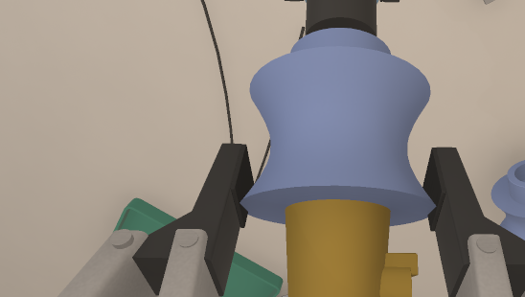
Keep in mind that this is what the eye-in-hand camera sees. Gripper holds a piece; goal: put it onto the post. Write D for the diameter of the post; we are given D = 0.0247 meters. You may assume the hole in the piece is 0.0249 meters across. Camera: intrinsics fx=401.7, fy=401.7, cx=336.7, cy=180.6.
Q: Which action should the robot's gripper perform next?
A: It's lined up and straight, so push it straight on.

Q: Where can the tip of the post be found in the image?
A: [340, 41]

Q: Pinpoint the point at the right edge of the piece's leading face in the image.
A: [390, 60]

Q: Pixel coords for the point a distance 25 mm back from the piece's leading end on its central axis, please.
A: [339, 128]

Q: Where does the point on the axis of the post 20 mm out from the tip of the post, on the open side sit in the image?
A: [339, 93]

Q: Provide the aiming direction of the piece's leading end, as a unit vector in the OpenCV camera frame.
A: [0.02, -0.96, 0.29]

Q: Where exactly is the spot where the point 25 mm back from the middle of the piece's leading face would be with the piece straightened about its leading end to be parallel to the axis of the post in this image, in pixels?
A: [339, 128]

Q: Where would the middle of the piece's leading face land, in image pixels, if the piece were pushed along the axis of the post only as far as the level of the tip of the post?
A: [340, 41]

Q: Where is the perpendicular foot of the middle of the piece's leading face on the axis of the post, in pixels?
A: [340, 59]
